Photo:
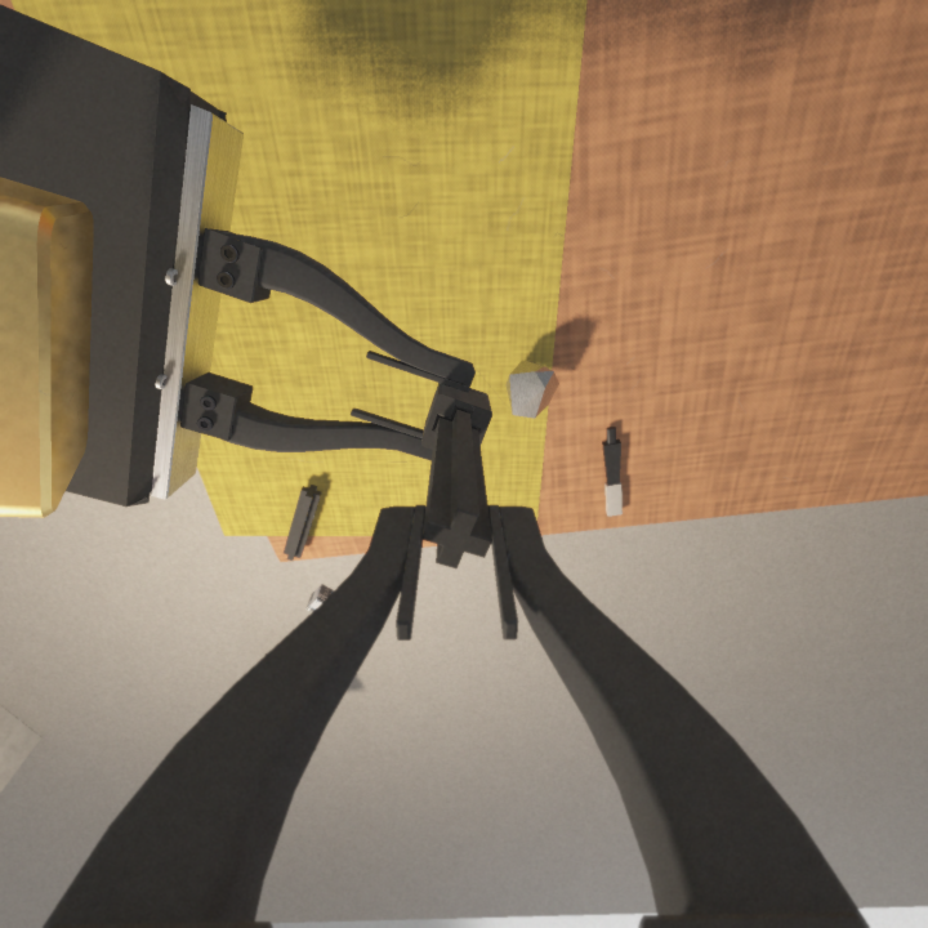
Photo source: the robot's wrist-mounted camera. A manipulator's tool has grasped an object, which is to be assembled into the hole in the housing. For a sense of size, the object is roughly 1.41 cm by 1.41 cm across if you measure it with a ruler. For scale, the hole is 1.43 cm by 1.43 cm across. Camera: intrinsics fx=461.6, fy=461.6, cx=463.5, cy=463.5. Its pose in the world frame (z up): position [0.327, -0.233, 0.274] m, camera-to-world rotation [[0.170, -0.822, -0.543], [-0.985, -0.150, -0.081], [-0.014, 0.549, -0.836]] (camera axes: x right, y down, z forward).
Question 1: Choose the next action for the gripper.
It's lined up and straight, so guide it straight in.
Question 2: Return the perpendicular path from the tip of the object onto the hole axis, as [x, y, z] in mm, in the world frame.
[-0.1, 0.1, 0.0]
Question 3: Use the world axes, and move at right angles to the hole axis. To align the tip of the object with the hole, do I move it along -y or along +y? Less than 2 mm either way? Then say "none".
none
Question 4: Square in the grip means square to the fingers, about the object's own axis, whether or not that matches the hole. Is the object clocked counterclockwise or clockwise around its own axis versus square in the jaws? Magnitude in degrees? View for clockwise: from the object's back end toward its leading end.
Clockwise, 19.5 deg
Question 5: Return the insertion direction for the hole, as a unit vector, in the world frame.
[-0.17, 0.00, -0.99]
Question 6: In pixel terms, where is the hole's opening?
(456, 429)
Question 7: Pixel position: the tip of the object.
(456, 429)
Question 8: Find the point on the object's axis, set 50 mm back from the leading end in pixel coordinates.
(457, 497)
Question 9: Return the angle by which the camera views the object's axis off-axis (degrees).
19.4 deg
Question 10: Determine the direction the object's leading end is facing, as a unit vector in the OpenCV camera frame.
[-0.02, -0.40, 0.92]
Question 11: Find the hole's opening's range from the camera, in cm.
16.0 cm
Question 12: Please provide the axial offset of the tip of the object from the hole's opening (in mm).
0.8 mm
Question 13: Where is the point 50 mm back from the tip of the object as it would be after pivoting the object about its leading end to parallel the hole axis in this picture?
(456, 497)
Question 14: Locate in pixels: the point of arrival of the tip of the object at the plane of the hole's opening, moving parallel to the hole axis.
(456, 429)
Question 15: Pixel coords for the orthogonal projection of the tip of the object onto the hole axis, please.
(456, 430)
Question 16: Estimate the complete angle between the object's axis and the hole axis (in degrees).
0.1 deg
